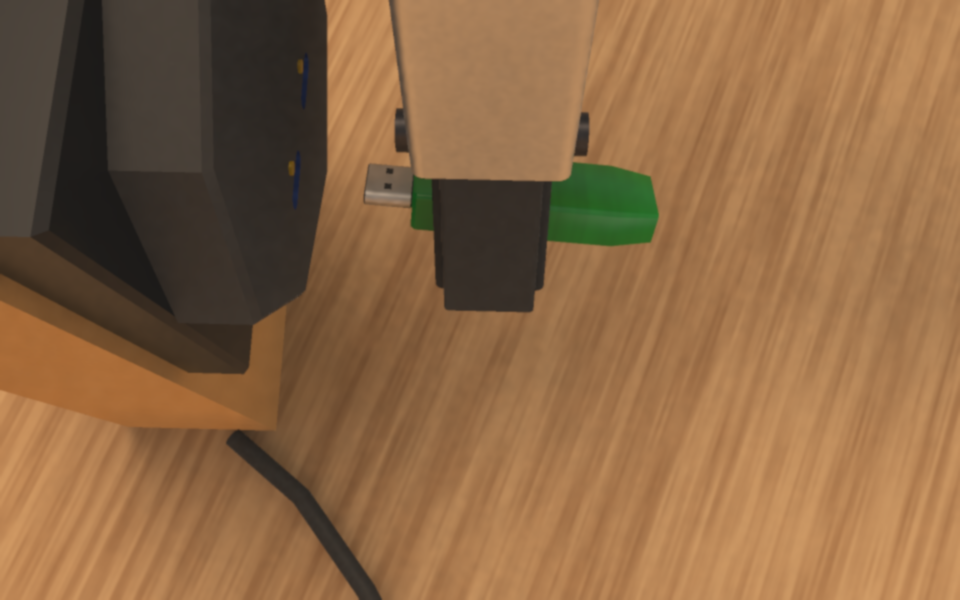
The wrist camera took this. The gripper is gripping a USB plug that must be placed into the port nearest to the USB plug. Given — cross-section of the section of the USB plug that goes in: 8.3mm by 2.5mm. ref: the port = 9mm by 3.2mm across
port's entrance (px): [296, 180]
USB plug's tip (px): [365, 183]
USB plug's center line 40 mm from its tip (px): [632, 207]
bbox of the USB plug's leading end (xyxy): [363, 163, 368, 204]
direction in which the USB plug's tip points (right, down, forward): [-0.99, -0.08, -0.08]
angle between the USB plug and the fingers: 96°
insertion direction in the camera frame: [-1.00, -0.02, 0.01]
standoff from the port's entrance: 10.0 mm
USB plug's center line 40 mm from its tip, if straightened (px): [638, 189]
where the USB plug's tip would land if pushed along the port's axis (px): [298, 181]
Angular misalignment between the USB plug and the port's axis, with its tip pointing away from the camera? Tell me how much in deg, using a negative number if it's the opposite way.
-5
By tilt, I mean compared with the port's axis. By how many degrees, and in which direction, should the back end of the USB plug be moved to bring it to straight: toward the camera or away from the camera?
5°, toward the camera
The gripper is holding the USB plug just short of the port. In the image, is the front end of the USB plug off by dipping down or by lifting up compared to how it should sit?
up
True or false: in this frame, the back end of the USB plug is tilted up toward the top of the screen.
False
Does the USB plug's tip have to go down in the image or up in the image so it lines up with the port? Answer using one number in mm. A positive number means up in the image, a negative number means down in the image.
0.3
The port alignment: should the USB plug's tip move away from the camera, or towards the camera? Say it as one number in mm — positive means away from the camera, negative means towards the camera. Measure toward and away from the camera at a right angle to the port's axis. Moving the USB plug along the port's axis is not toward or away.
-0.9
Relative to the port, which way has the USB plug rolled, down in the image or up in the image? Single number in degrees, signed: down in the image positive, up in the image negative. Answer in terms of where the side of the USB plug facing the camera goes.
-31
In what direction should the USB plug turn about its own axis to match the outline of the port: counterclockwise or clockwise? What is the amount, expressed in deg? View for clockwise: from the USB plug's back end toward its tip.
counterclockwise, 31°
